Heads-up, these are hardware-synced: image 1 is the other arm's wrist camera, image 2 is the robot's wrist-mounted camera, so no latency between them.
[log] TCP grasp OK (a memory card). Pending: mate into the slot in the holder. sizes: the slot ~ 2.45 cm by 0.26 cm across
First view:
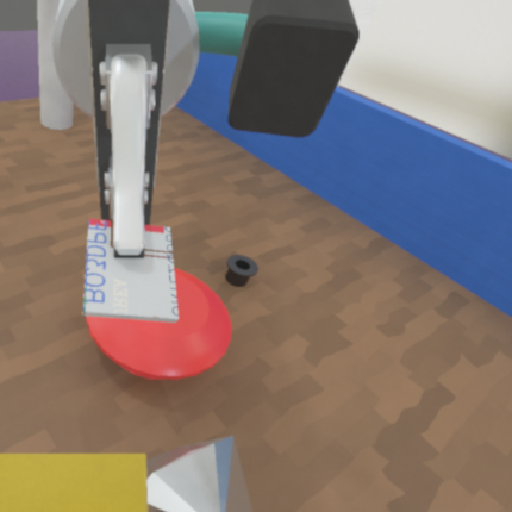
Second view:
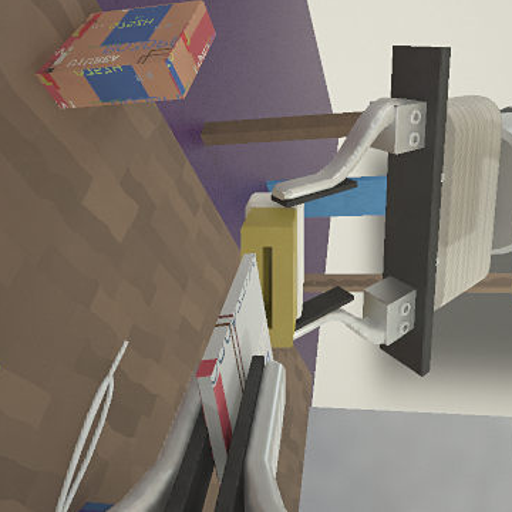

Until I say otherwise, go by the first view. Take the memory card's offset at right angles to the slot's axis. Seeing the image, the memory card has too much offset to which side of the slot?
The right
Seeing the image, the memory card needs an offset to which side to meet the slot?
The left
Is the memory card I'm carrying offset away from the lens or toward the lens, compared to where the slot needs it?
It's offset toward the lens.
